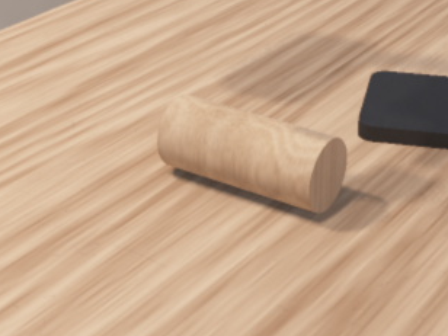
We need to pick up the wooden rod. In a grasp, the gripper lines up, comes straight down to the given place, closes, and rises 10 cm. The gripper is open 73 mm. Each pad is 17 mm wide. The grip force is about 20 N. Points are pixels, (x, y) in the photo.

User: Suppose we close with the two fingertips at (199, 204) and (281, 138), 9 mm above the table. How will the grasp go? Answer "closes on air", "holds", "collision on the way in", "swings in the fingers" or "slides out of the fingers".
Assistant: holds
